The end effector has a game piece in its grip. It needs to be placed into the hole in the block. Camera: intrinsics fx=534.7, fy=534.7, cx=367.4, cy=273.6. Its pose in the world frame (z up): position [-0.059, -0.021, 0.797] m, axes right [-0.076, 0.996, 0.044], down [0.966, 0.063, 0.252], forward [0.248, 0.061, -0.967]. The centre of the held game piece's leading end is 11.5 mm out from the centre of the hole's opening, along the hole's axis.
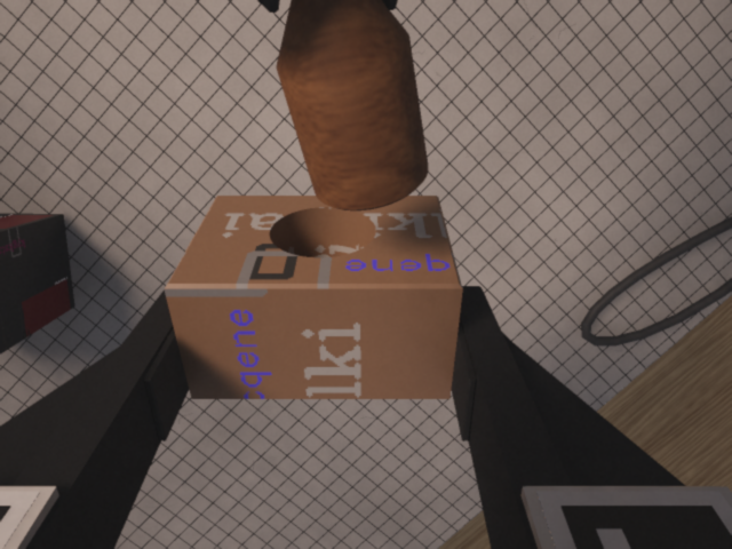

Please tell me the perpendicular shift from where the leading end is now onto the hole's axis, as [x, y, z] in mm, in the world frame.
[-2.4, -6.5, -9.2]
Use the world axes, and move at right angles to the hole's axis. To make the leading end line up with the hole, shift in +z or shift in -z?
-z
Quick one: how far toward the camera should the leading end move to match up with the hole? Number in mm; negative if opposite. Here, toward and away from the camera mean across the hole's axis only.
-9.7
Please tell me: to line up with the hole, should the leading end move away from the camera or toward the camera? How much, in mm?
9.7 mm away
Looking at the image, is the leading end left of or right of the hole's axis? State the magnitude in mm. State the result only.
6.3 mm right
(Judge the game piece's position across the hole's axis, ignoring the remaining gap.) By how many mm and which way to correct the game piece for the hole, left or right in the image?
6.3 mm left
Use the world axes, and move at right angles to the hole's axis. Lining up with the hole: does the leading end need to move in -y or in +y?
-y
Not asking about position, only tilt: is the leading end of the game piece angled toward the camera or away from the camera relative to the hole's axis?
Away
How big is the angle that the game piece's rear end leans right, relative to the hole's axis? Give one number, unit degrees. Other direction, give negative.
-12
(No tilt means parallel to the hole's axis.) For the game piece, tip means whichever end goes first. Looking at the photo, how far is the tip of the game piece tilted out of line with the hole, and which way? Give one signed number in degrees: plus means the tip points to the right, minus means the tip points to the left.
12°
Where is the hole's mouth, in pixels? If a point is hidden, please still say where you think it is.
[323, 230]
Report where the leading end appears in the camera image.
[371, 180]
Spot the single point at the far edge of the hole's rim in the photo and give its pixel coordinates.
[324, 207]
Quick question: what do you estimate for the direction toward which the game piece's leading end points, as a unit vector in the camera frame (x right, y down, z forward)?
[0.20, 0.75, 0.63]
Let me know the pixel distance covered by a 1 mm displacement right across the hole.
7.1
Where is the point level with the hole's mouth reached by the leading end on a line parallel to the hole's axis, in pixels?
[371, 265]
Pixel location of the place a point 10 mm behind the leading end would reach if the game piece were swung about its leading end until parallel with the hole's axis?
[371, 90]
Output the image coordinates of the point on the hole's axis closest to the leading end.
[319, 151]
